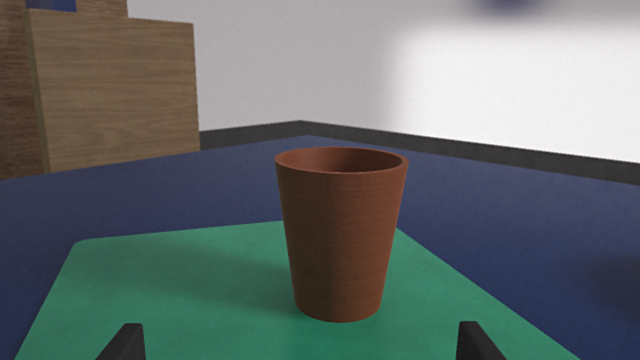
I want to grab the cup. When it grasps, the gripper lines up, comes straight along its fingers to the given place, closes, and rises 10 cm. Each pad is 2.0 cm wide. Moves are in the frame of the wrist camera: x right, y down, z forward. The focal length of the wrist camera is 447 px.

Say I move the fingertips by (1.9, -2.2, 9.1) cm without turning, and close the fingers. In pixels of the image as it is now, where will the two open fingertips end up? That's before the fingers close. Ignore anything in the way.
(251, 240) and (439, 240)

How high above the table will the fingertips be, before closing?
5.6 cm

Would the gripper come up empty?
Yes

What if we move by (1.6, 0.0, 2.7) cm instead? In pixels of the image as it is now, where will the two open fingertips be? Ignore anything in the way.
(218, 323) and (477, 322)

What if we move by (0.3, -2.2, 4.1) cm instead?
(193, 256) and (433, 256)
